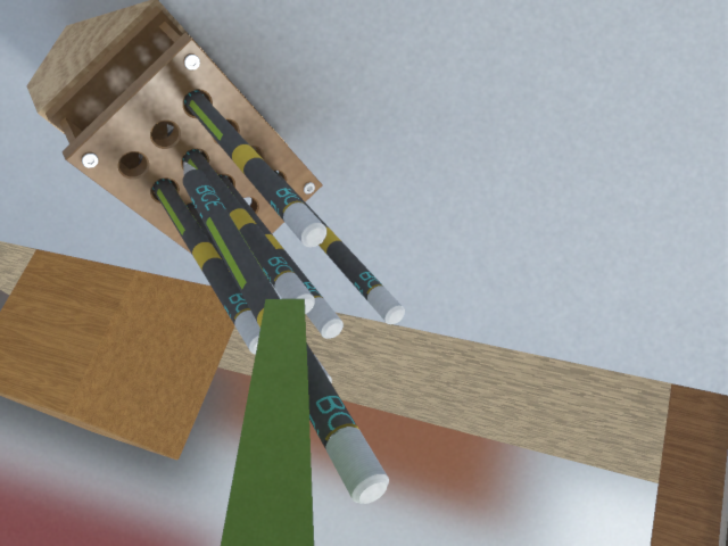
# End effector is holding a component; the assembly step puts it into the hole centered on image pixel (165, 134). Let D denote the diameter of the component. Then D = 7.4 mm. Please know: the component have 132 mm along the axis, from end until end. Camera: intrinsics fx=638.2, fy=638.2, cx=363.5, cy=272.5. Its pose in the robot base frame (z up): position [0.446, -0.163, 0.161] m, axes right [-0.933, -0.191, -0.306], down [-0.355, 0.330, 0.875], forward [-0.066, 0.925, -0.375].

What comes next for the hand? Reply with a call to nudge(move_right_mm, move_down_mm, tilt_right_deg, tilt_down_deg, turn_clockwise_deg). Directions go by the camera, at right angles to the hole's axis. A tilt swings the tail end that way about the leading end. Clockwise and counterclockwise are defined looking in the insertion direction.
nudge(2.7, 5.5, 3, 0, 0)
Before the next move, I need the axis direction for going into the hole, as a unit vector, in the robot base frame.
[0.61, 0.54, -0.58]
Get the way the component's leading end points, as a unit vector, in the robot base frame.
[0.57, 0.55, -0.61]
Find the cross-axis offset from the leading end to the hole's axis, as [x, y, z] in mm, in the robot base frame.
[-3.7, 4.8, 0.6]
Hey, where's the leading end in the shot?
x=184, y=162
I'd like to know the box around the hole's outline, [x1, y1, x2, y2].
[151, 121, 179, 147]
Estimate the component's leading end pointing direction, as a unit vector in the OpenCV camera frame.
[-0.45, -0.56, 0.70]
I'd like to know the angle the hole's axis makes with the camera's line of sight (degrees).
27°
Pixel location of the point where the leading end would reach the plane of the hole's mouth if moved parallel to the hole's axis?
x=155, y=122
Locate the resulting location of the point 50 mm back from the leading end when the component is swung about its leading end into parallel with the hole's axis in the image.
x=242, y=242
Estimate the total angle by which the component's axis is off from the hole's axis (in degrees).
3°
